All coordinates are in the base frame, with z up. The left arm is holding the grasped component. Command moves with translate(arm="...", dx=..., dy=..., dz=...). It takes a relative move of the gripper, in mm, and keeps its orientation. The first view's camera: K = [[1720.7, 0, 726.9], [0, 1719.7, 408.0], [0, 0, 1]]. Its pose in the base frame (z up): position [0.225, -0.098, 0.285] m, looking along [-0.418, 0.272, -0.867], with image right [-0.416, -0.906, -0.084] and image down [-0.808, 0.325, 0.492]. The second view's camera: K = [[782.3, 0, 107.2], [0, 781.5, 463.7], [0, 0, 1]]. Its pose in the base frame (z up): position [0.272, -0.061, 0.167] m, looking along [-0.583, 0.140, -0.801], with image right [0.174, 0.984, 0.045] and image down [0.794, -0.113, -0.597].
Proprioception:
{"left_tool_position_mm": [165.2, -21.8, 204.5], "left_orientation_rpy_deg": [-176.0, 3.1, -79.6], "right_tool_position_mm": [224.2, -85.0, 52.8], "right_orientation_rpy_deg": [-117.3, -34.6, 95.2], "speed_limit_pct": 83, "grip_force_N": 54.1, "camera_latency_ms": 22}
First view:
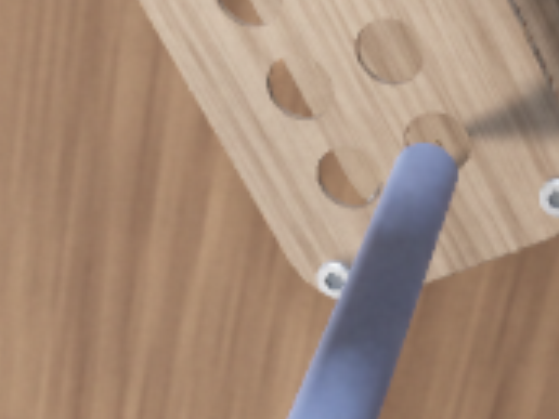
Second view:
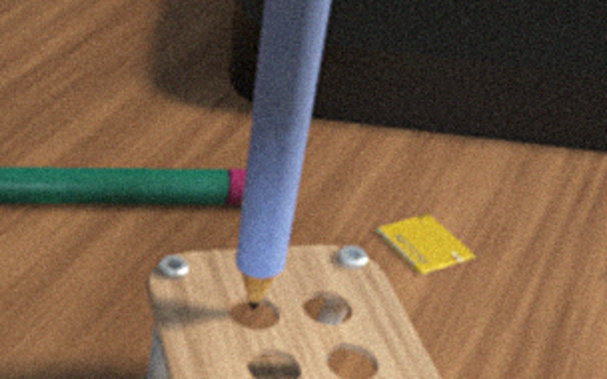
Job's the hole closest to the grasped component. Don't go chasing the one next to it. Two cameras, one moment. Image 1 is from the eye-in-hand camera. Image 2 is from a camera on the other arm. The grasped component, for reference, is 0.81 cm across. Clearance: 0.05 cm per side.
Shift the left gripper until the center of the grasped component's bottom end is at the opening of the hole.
translate(arm="left", dx=-0.5, dy=0.6, dz=-1.2)
